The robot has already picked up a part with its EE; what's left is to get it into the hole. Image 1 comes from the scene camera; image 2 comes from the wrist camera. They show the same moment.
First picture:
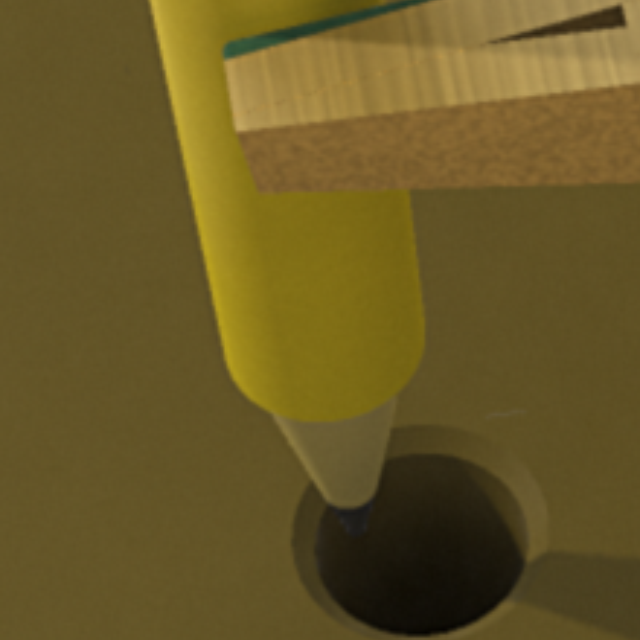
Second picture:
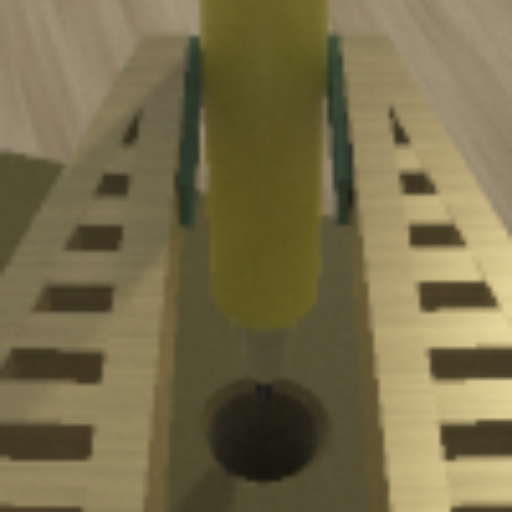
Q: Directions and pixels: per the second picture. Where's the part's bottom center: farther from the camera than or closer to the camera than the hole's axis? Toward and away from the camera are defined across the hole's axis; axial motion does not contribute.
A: farther
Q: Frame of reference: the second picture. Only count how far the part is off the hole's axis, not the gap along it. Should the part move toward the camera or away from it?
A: toward
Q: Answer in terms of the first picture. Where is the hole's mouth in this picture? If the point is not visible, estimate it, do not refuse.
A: (420, 532)
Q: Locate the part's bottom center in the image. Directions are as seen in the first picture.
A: (356, 528)
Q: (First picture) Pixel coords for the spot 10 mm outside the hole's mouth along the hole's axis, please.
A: (408, 446)
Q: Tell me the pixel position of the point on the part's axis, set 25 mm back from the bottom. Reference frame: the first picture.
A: (318, 299)
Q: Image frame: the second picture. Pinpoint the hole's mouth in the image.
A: (263, 429)
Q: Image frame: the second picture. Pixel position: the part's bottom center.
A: (265, 396)
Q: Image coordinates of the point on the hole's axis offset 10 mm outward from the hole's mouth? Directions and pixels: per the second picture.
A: (263, 382)
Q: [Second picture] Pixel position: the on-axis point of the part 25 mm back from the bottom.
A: (264, 266)
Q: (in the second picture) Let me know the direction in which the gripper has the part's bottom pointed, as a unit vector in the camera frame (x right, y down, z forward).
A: [0.01, 0.77, 0.64]
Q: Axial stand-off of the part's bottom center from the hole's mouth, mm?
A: 1.4 mm
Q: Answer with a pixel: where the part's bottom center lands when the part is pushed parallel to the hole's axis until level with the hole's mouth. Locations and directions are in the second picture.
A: (265, 403)
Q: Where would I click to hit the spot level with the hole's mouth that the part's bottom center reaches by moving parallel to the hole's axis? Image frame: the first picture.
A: (358, 540)
